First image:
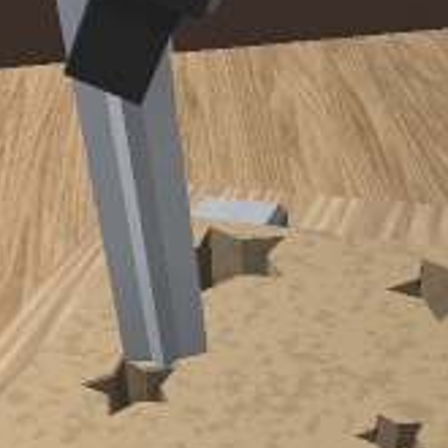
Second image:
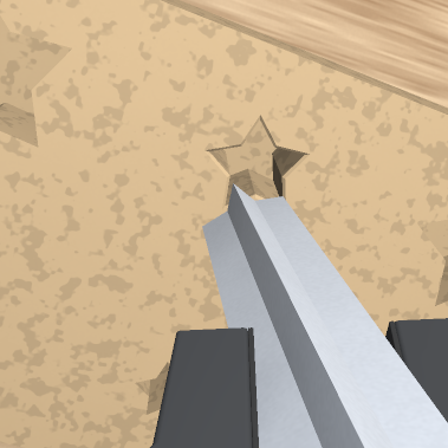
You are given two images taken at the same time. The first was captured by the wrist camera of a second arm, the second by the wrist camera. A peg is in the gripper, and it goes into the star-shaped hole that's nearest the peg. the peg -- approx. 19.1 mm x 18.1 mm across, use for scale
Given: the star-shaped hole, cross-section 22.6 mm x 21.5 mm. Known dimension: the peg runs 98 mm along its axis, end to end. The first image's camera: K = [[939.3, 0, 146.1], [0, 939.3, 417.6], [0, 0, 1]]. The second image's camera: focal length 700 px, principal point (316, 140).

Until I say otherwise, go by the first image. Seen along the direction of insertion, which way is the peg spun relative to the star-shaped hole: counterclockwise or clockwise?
It's spun counterclockwise.
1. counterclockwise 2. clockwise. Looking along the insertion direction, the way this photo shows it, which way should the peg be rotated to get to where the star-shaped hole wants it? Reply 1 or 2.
2
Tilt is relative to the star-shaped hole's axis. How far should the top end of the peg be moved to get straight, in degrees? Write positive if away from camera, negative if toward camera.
-4°
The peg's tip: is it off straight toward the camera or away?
Toward, by 4°.
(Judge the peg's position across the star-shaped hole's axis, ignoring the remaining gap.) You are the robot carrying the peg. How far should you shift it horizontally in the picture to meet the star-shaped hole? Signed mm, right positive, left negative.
-8.7 mm
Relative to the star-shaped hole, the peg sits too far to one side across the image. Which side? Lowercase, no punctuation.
right
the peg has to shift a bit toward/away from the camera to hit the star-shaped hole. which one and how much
away, 4.3 mm
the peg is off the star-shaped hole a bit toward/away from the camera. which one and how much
toward, 4.3 mm
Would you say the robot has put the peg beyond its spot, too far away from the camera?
No
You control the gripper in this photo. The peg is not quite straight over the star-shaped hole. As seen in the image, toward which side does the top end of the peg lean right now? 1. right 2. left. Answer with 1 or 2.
2
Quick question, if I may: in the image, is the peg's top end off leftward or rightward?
It is off 3° leftward.
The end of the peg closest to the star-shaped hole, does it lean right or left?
It leans right.
